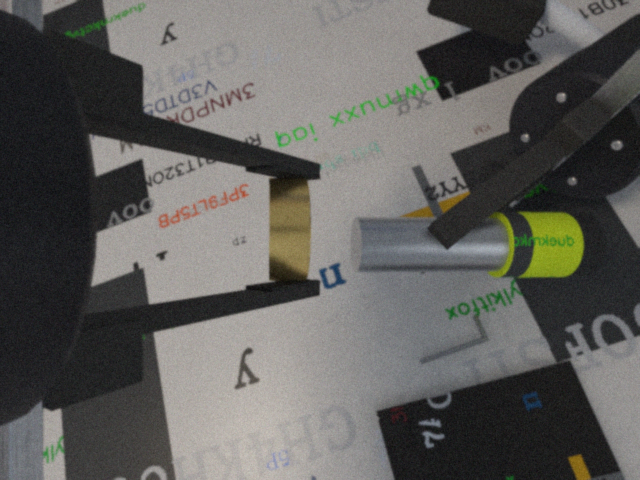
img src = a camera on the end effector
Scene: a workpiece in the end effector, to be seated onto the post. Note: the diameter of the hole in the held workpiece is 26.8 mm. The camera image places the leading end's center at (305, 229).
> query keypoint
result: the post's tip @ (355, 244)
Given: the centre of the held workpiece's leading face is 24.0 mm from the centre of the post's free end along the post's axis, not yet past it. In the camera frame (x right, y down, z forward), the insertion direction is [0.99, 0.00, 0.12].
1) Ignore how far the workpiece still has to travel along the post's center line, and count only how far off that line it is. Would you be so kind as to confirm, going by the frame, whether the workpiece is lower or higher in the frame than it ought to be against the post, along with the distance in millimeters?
Higher, 6 mm

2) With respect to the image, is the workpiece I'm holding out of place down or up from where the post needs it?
up

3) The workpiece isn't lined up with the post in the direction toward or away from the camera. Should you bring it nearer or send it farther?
Farther

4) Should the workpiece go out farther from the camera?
Yes
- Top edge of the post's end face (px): (355, 216)
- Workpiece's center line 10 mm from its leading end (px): (281, 229)
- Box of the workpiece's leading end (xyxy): [301, 178, 310, 280]
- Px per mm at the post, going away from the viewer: 0.4
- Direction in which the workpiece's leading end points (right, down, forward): [0.99, 0.00, 0.12]
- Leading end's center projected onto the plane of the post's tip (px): (363, 229)
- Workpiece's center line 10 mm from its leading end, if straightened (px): (281, 229)
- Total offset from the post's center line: 18 mm
